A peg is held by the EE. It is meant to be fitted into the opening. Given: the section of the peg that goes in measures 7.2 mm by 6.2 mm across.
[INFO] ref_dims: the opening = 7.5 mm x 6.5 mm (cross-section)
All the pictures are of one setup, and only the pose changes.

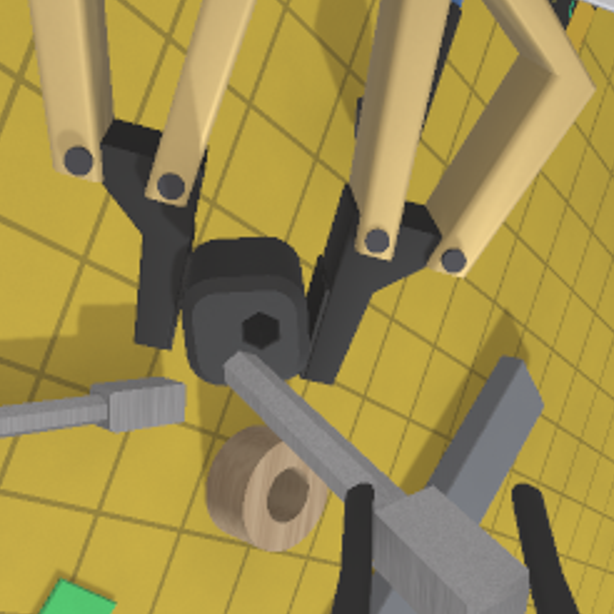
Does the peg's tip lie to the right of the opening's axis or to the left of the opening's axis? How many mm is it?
4 mm left
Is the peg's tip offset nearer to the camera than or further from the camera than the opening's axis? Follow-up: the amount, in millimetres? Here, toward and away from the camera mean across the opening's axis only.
3 mm further
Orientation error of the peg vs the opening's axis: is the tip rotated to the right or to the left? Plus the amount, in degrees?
27° left
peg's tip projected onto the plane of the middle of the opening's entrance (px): (239, 345)

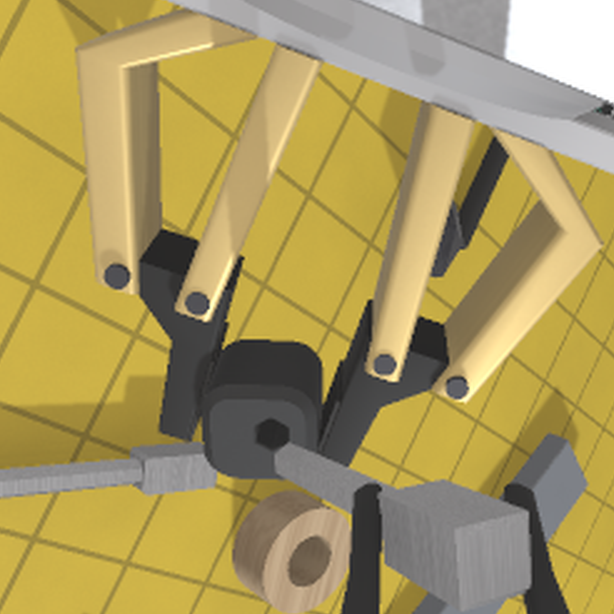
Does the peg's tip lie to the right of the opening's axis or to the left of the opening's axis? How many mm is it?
4 mm right
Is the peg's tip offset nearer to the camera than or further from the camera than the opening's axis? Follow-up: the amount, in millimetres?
2 mm nearer
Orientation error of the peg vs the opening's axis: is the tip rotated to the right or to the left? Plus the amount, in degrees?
20° left
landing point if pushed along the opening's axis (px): (294, 431)

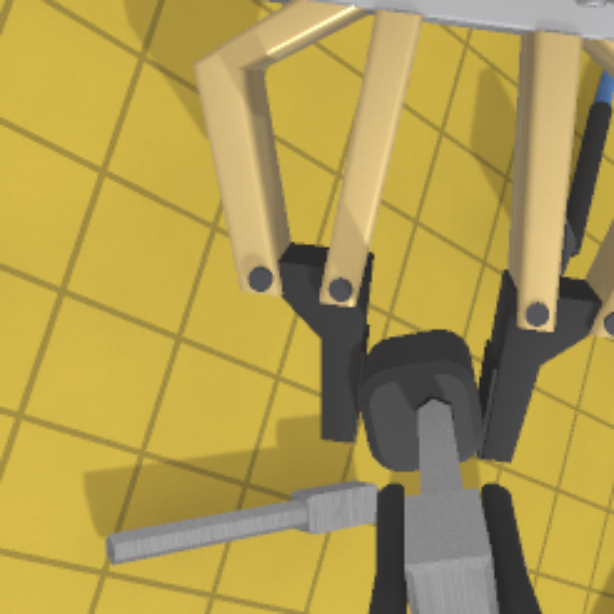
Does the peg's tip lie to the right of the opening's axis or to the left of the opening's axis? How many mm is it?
0 mm
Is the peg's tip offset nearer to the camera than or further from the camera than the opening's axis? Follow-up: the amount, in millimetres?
0 mm
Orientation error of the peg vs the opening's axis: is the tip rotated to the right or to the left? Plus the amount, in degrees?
1° left
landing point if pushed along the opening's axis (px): (434, 413)

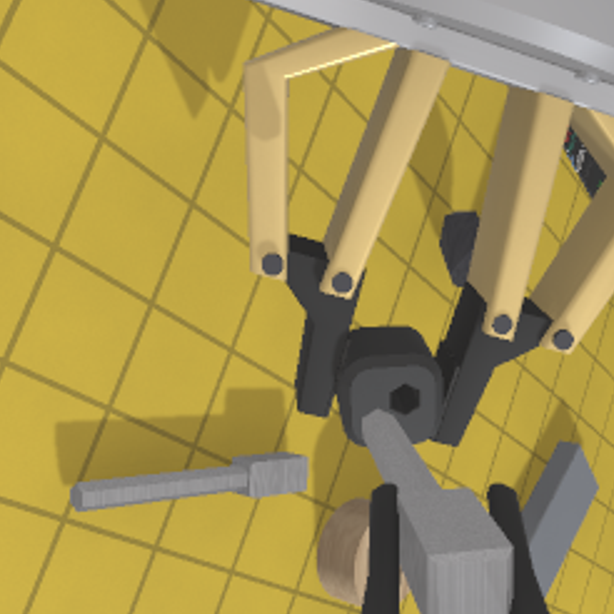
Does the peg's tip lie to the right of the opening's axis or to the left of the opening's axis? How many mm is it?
7 mm left
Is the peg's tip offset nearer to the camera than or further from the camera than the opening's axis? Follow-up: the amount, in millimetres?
9 mm nearer
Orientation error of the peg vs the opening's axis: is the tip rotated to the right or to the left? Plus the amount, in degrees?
4° left
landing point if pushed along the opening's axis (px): (362, 376)
